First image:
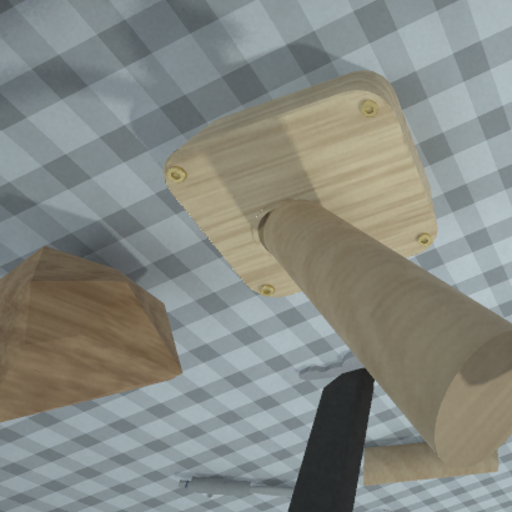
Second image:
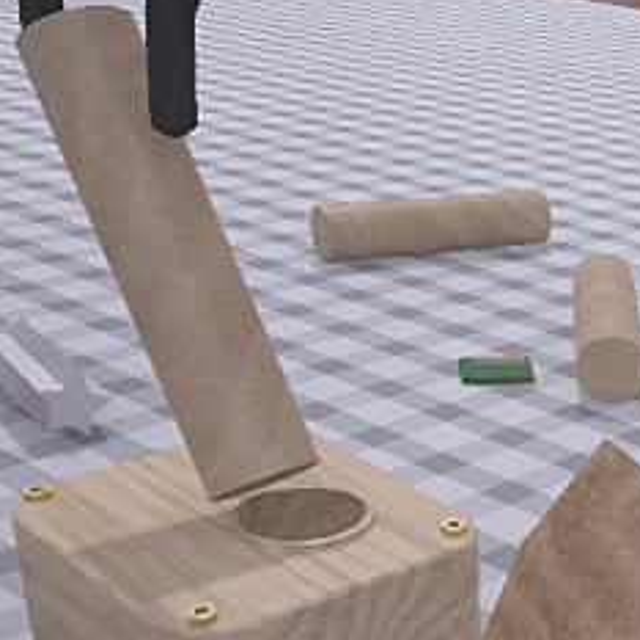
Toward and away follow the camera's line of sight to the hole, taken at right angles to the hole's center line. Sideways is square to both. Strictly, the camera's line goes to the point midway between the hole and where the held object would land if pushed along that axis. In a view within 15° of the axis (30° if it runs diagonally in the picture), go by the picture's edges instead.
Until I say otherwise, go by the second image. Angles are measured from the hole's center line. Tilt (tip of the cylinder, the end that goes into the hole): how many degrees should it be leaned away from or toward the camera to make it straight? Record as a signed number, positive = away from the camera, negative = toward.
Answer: 29°
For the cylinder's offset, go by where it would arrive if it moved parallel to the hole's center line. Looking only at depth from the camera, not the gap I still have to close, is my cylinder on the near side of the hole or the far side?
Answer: It's on the far side.
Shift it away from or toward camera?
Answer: Toward
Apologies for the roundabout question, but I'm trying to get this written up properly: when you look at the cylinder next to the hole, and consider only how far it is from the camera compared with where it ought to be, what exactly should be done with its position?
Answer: Move it closer to the camera
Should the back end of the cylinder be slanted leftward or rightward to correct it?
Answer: It should be slanted rightward.
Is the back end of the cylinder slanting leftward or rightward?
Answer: It slants leftward.
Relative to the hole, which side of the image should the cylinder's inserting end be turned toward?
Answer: Left
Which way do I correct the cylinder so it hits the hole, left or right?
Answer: right
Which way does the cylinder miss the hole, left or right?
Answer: left
